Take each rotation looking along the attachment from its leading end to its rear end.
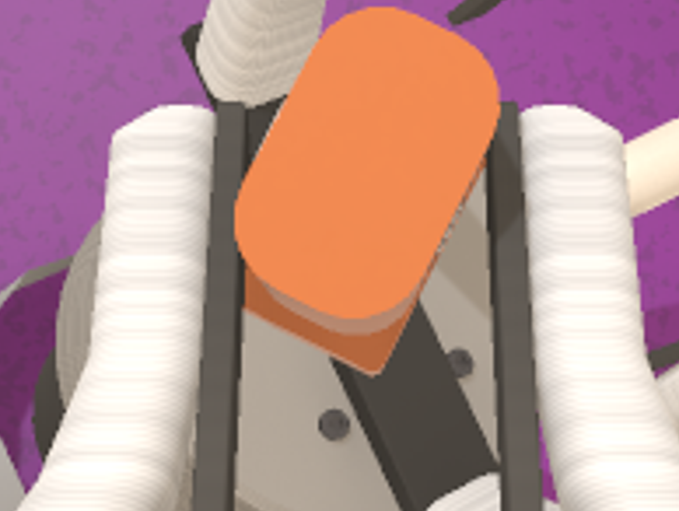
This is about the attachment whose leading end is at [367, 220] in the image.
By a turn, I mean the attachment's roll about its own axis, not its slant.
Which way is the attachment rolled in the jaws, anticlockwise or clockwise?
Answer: Anticlockwise

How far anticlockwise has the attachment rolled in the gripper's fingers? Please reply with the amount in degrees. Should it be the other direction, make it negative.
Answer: 27
